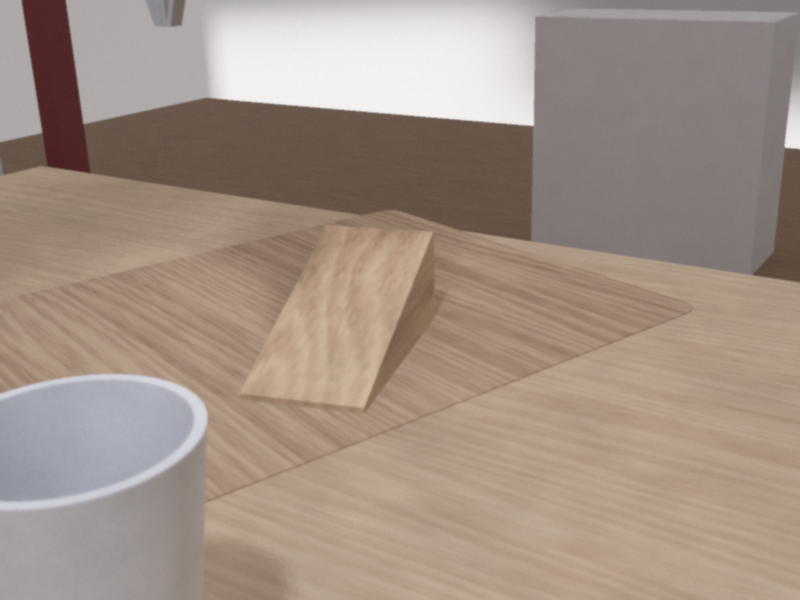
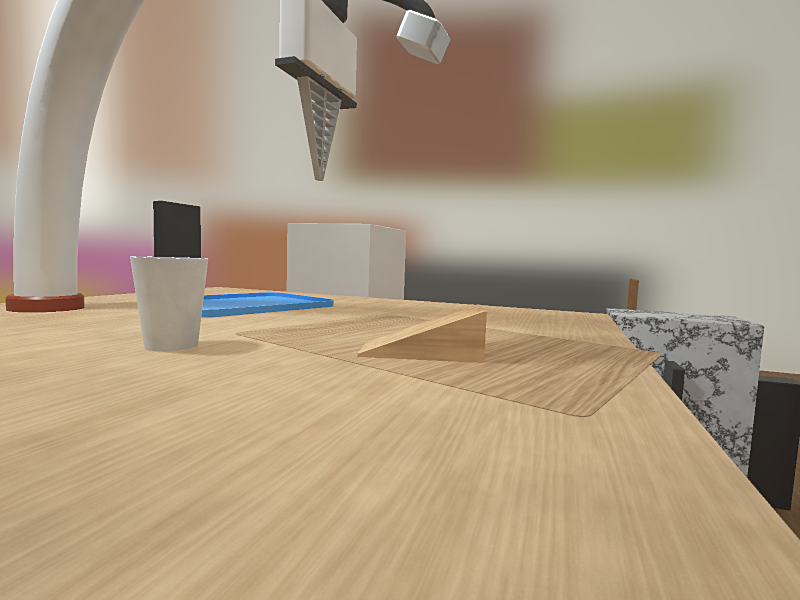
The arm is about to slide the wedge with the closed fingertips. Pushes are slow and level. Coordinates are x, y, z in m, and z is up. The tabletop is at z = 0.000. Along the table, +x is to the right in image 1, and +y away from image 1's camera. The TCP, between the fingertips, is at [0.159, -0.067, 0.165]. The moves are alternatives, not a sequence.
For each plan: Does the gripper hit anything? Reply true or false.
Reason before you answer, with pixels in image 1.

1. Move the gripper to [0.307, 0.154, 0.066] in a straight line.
Path of the gripper's tip: [168, 26] to [526, 159]
Height above the table: 0.165 m to 0.066 m
Nothing is in the way.
Answer: false

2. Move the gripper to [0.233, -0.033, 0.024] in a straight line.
Path of the gripper's tip: [168, 26] to [402, 360]
Height above the table: 0.165 m to 0.024 m
Nothing is in the way.
Answer: false

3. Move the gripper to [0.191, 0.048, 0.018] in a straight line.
Path of the gripper's tip: [168, 26] to [316, 307]
Height above the table: 0.165 m to 0.018 m
After 0.177 m, a finger hits the wedge at [307, 291].
Answer: true

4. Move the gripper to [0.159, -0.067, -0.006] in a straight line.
Path of the gripper's tip: [168, 26] to [216, 471]
Height above the table: 0.165 m to -0.006 m
After 0.165 m, a finger hits the table at [210, 460].
Answer: true

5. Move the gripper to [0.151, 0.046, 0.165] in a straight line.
Path of the gripper's tip: [168, 26] to [205, 2]
Height above the table: 0.165 m to 0.165 m
Nothing is in the way.
Answer: false
